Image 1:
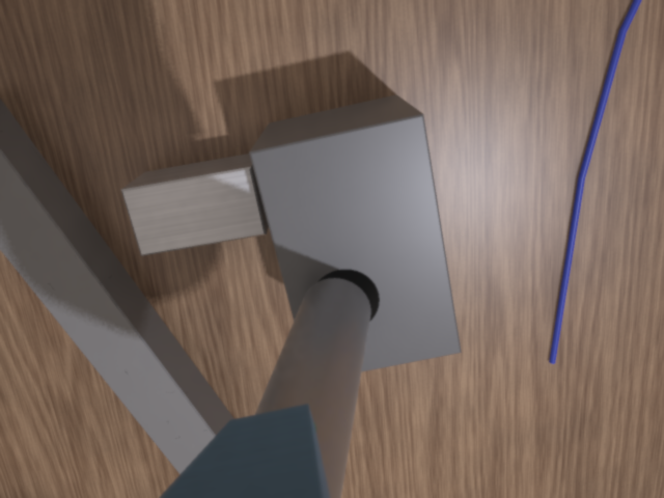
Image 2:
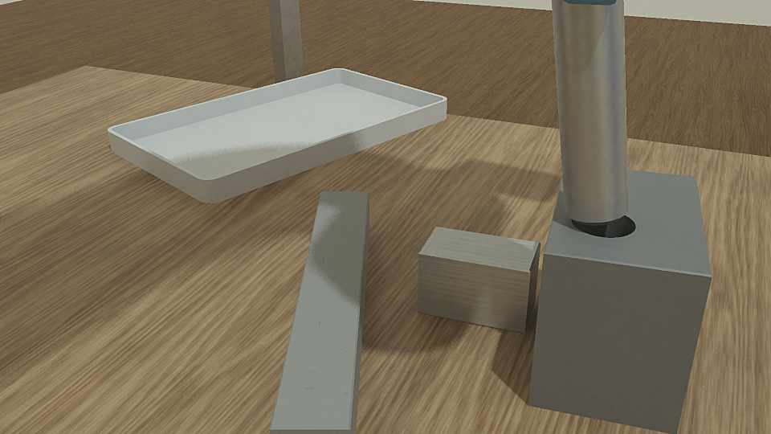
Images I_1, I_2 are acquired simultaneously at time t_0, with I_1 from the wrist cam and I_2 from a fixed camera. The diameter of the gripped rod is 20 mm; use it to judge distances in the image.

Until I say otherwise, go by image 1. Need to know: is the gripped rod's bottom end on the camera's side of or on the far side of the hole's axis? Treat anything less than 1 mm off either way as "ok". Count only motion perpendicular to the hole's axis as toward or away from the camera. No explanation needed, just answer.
ok
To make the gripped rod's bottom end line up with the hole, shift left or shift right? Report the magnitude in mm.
Right, 2.5 mm
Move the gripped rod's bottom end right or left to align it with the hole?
Right
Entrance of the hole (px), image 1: (345, 301)
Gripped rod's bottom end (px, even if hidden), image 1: (337, 306)
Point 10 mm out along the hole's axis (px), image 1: (346, 316)
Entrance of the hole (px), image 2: (603, 222)
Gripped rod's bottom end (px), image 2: (596, 214)
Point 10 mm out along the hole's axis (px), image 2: (607, 195)
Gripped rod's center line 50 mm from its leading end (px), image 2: (589, 63)
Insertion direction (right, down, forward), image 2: [0.01, 0.89, 0.45]
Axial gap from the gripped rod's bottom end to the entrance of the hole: 2.6 mm
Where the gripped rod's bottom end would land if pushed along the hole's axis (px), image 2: (595, 222)
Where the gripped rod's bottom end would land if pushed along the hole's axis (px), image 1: (336, 303)
